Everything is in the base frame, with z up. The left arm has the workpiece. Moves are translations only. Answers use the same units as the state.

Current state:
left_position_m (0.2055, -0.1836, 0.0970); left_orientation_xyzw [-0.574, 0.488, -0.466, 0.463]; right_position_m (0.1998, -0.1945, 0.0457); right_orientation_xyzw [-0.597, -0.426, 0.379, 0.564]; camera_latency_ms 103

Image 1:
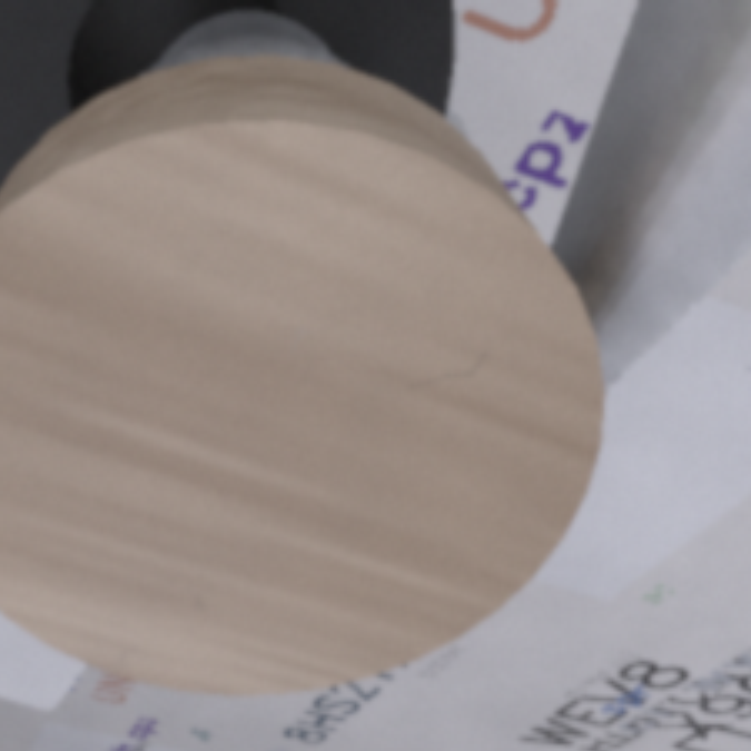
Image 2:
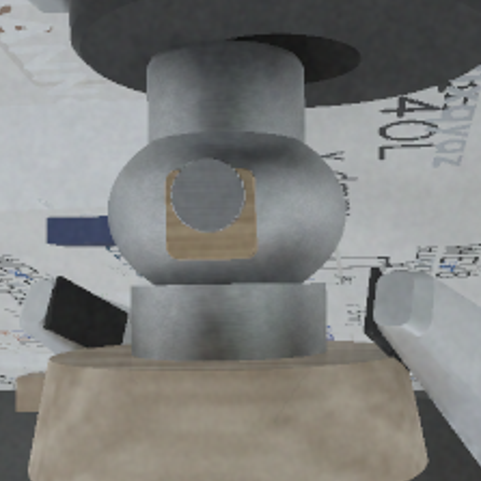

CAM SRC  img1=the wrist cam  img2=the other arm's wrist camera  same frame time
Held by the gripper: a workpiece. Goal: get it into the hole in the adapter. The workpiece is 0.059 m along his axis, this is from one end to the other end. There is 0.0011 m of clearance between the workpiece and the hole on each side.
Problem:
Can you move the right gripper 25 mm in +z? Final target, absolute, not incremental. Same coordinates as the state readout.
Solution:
(0.1998, -0.1945, 0.0707)
